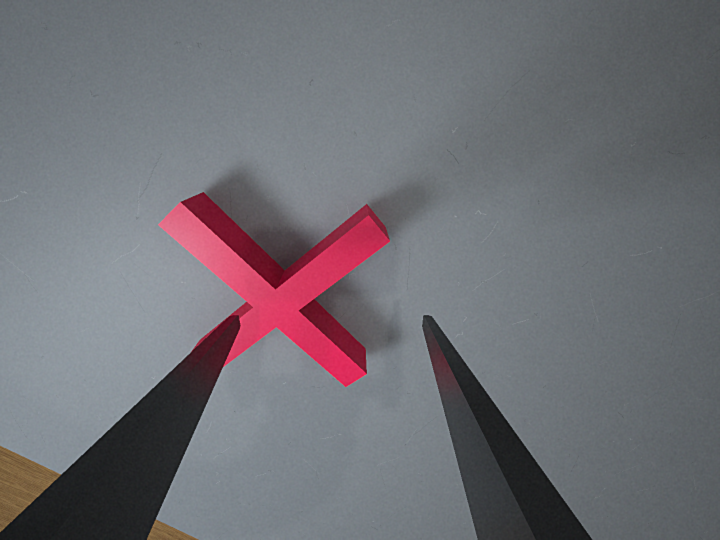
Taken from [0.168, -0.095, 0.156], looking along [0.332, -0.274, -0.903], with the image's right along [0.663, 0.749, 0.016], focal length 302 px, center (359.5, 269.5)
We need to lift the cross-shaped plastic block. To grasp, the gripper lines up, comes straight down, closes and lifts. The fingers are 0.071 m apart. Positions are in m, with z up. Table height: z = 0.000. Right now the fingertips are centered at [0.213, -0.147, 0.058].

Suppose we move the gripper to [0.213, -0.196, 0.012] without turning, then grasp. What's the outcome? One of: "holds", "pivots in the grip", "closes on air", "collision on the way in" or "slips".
holds

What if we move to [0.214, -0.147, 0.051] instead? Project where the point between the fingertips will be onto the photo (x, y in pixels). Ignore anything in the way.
[334, 310]

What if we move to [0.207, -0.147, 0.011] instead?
[328, 260]

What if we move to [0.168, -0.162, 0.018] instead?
[248, 229]

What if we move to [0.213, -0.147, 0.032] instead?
[335, 287]

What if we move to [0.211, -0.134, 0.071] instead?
[353, 316]
